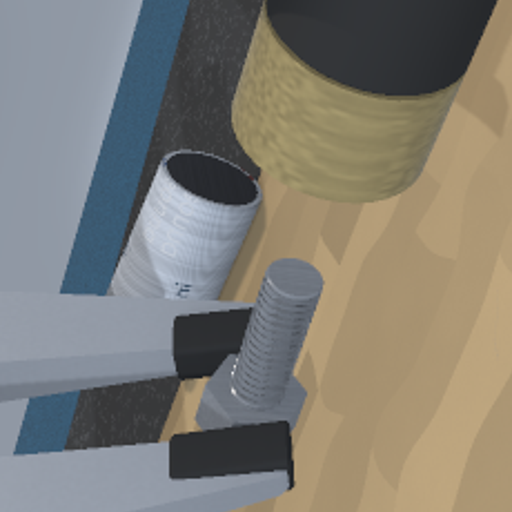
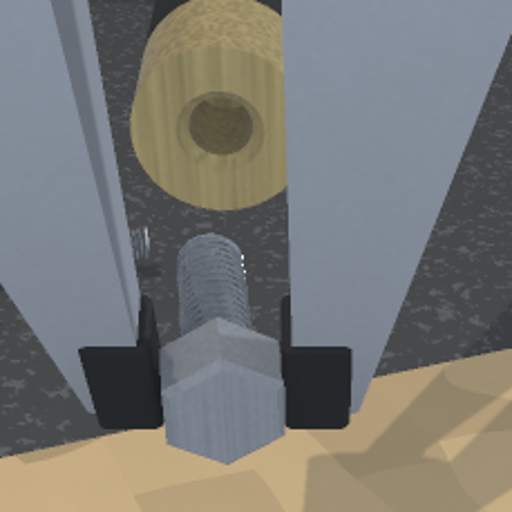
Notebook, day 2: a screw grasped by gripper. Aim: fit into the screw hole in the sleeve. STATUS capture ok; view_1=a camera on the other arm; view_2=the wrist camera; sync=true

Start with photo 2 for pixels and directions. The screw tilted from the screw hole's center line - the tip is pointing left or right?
Left
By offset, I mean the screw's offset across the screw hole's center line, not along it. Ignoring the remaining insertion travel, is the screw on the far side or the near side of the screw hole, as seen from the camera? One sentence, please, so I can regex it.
It is on the far side.
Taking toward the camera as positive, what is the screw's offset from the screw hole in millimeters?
-2 mm
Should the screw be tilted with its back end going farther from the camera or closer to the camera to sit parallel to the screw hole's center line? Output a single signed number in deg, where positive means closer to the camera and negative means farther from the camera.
-1
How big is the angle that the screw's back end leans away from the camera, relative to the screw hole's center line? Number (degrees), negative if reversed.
-1
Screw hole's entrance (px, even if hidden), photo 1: (331, 129)
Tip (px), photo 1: (295, 276)
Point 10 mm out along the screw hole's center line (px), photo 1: (309, 188)
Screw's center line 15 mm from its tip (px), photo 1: (267, 357)
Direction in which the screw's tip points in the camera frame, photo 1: [0.33, -0.82, -0.47]
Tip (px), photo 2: (209, 260)
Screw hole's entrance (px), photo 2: (220, 132)
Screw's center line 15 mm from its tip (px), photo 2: (217, 336)
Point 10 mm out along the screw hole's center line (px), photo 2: (216, 171)
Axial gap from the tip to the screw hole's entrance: 26 mm
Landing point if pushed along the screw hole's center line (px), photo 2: (221, 149)
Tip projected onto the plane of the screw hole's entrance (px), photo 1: (351, 132)
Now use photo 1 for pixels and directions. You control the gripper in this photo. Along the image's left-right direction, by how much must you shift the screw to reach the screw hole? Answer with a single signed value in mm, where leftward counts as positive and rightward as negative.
+2 mm
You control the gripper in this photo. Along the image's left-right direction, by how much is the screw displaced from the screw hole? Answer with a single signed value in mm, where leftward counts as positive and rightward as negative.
-2 mm
